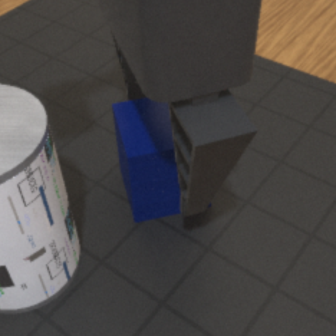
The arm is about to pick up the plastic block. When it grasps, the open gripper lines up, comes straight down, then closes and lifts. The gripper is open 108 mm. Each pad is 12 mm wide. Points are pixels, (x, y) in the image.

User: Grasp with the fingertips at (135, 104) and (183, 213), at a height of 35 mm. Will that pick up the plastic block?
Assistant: Yes
